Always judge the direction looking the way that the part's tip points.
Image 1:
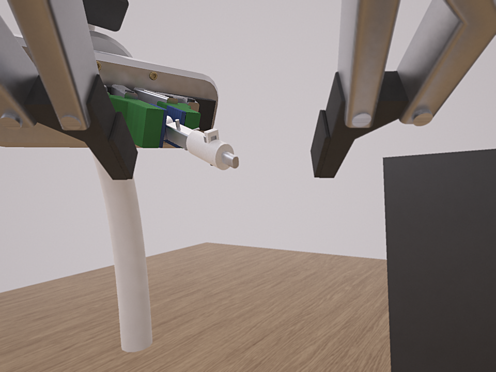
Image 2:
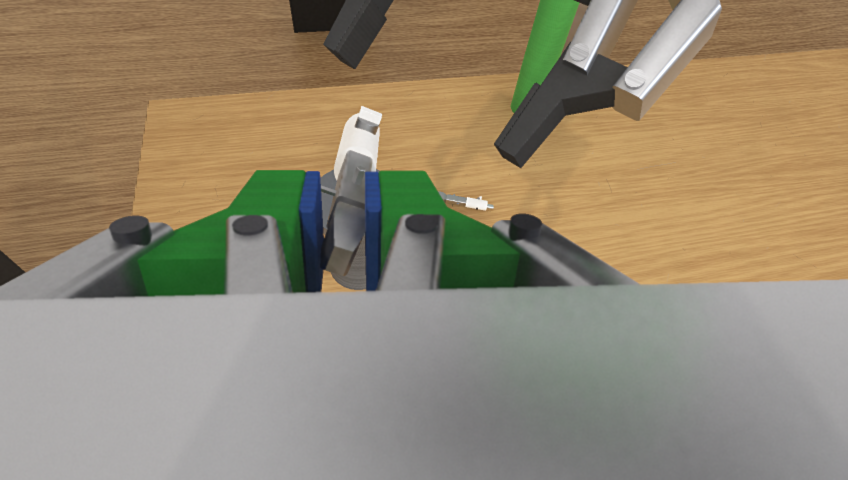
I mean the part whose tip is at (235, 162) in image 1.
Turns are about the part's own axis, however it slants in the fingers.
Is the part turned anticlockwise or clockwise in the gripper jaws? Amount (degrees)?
19 degrees clockwise

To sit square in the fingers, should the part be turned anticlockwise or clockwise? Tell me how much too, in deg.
19 degrees anticlockwise
